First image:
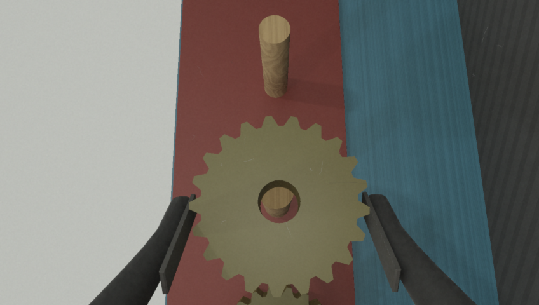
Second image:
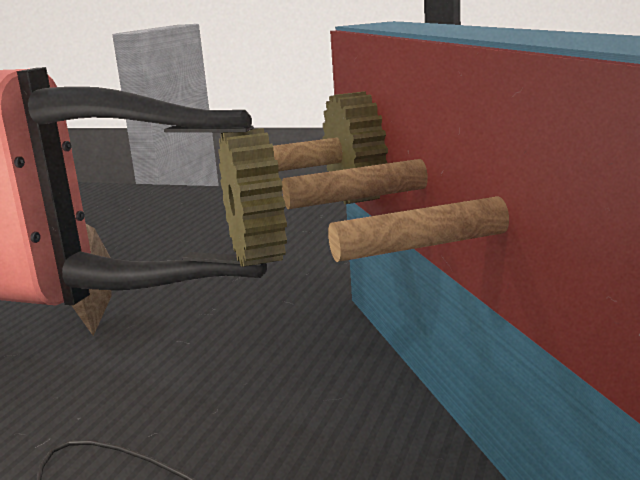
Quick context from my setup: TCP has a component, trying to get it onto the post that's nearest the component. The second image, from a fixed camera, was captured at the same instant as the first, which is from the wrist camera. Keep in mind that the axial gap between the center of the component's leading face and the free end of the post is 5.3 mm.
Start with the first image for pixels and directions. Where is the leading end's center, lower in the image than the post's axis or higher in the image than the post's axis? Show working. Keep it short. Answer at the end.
Leading end at (279, 205), post at (276, 191)
Gap along the axis ≈ 5.3 mm
Pushed straight on, it lands at (279, 207)
Its miss has a component of 15.8 px down in the image
Scale that way ≈ 2.8 px/mm
Offset = 15.8 / 2.8 = 5.6 mm
Answer: lower
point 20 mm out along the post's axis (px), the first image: (275, 183)
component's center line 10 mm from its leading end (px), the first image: (279, 203)
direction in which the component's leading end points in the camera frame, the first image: [0.01, 0.23, 0.97]
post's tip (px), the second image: (285, 193)
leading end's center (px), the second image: (270, 194)
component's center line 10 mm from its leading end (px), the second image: (246, 198)
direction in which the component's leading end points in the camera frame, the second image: [0.96, -0.16, 0.24]
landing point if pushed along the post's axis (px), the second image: (282, 192)

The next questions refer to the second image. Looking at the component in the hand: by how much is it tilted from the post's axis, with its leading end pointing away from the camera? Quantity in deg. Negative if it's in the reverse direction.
0
